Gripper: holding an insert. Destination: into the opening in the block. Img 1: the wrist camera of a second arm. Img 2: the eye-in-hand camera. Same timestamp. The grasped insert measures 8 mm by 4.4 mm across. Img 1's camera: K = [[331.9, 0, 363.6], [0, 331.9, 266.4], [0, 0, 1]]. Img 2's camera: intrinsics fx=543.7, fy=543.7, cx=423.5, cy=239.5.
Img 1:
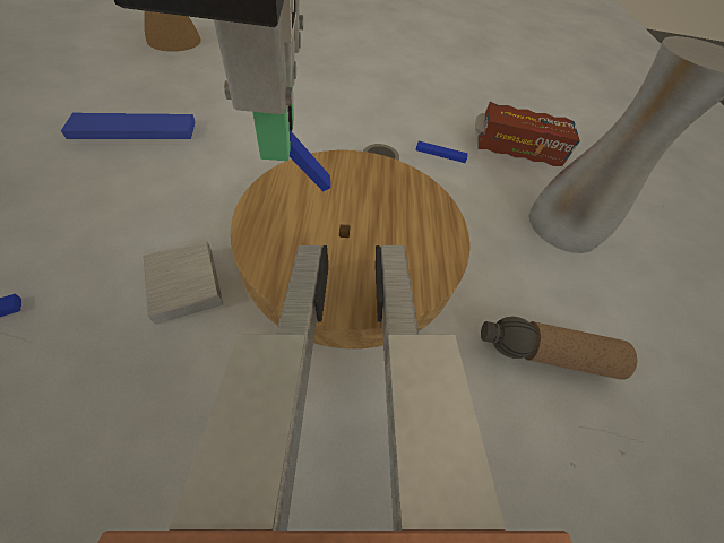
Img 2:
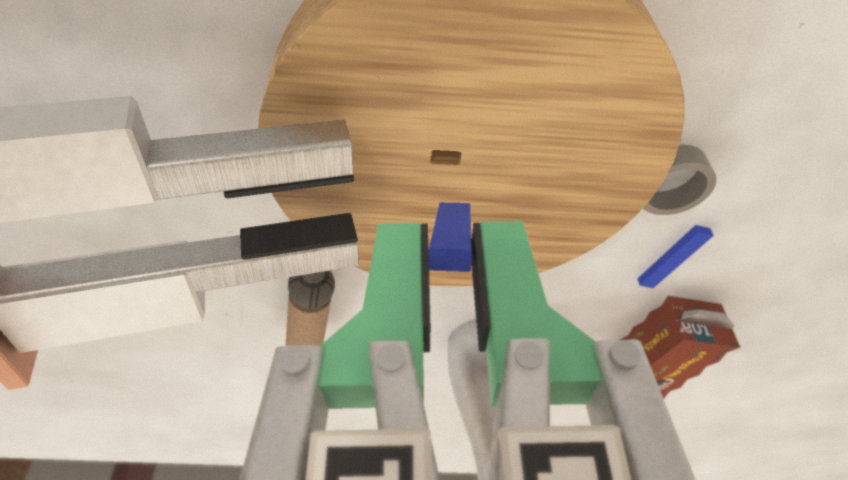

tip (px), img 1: (326, 183)
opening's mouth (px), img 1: (344, 230)
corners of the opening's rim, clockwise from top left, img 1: (340, 223), (350, 225), (349, 237), (338, 236)
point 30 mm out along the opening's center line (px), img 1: (347, 186)
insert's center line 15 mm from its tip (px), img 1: (306, 161)
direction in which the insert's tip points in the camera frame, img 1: [0.47, 0.42, 0.78]
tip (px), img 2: (454, 211)
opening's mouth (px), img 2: (445, 158)
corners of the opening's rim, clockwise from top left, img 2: (432, 150), (461, 152), (459, 165), (430, 164)
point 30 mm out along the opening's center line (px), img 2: (450, 233)
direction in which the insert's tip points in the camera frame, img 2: [0.08, -0.28, 0.96]
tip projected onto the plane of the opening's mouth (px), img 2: (448, 133)
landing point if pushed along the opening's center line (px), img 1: (326, 229)

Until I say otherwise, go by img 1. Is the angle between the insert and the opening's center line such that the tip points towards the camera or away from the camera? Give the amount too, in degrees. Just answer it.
8° away

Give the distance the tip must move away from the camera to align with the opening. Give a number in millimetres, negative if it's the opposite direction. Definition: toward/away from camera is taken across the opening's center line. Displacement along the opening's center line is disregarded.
-0.2

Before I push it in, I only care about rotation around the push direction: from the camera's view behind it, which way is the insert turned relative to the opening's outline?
Counterclockwise

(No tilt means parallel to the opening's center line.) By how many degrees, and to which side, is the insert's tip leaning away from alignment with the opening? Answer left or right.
34 degrees, right

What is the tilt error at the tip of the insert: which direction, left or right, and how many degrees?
Right, 34°

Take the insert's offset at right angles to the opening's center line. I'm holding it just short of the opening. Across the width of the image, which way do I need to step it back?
To the right.

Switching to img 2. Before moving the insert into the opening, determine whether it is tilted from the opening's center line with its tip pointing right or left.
right

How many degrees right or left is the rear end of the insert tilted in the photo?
2° left.

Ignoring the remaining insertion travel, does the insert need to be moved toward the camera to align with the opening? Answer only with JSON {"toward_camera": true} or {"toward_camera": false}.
{"toward_camera": false}
